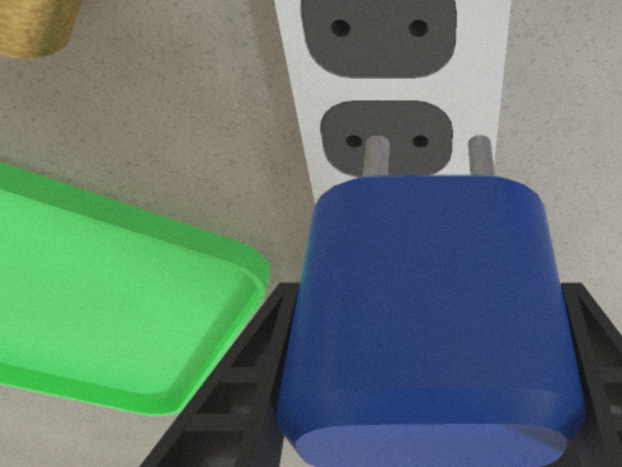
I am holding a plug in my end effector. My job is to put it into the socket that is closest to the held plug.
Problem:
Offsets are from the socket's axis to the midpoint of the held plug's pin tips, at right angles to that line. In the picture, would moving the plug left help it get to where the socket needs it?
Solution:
Yes

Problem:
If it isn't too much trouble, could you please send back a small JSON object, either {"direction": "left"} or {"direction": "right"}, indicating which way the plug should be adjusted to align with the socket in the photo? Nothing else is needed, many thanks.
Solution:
{"direction": "left"}

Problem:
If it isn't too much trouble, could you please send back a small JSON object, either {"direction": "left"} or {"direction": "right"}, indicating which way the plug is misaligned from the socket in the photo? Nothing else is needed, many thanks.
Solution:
{"direction": "right"}

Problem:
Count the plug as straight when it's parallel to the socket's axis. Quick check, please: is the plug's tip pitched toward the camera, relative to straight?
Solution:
Yes

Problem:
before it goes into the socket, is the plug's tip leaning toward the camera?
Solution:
yes
